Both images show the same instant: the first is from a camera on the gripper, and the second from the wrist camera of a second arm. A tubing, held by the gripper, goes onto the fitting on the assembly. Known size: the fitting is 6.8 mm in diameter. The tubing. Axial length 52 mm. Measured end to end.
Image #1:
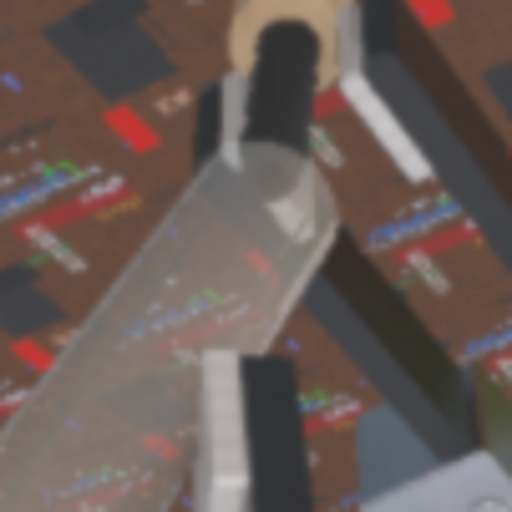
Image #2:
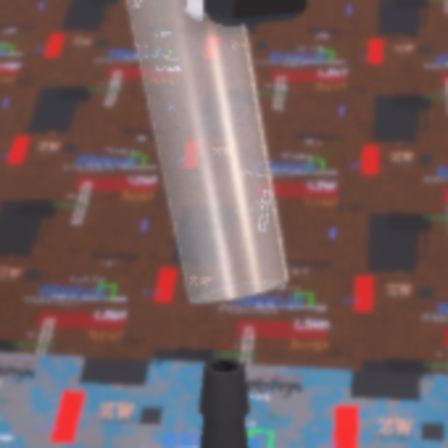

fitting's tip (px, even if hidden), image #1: x=270, y=176
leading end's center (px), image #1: x=267, y=206
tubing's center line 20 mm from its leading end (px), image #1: x=182, y=328
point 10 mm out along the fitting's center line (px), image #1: x=262, y=236
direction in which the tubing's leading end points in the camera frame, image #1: [0.38, -0.57, 0.73]
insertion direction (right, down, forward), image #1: [0.13, -0.63, 0.77]
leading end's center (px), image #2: x=238, y=291
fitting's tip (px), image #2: x=224, y=366
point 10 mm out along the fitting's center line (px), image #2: x=224, y=290
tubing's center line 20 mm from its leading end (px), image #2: x=206, y=120
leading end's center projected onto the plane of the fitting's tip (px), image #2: x=238, y=360
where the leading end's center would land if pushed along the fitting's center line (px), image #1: x=274, y=151
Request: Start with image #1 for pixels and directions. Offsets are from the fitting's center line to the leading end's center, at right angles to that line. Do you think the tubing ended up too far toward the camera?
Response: Yes
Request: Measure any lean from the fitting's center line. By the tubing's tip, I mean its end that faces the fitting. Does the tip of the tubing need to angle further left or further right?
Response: Further left
